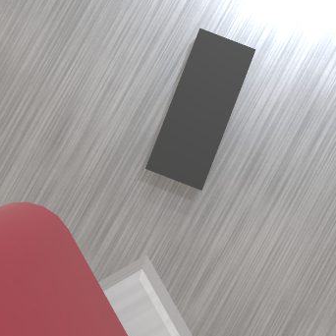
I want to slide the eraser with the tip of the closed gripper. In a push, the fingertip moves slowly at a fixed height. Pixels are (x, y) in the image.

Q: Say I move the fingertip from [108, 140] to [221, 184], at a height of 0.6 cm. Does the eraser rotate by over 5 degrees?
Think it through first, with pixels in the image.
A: In the image, it goes mostly right.
The center of mass is at [200, 109].
The push's line passes below the center of mass.
Pushing right, below the center of mass, turns it counterclockwise.
Answer: Yes
